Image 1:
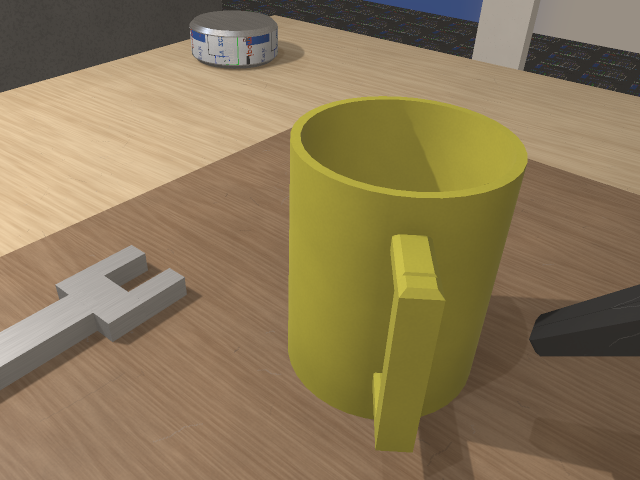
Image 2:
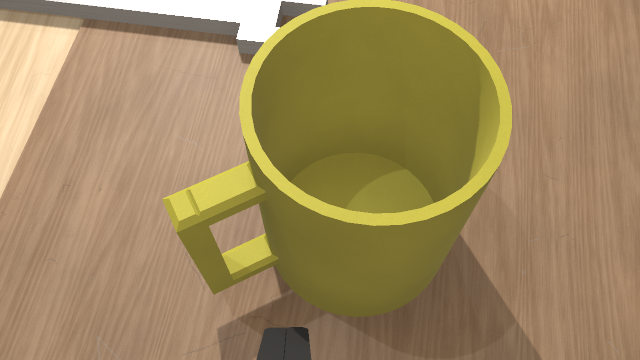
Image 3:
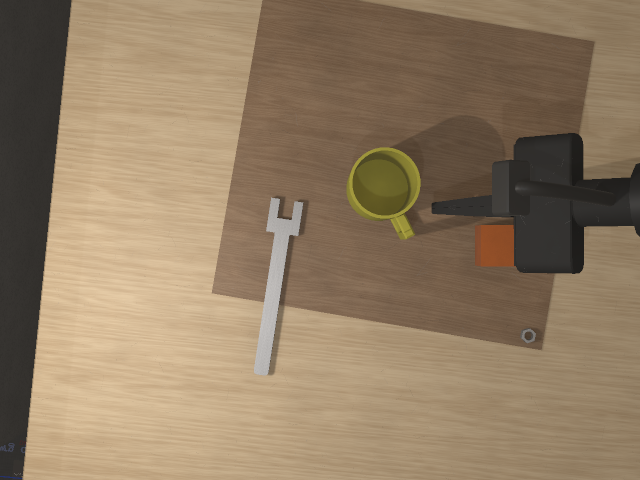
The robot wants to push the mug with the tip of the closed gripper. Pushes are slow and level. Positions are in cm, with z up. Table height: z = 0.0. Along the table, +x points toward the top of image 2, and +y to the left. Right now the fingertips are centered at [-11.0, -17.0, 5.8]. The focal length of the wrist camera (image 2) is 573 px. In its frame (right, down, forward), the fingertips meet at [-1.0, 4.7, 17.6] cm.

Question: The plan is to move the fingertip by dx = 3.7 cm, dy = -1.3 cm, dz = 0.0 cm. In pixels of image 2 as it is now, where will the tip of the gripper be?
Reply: [329, 222]

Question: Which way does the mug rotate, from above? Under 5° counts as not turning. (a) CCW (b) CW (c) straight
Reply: c

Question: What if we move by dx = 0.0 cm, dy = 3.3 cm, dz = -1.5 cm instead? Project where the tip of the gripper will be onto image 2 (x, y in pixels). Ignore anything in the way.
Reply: [188, 342]

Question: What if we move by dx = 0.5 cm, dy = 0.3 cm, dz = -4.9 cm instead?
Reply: [286, 348]
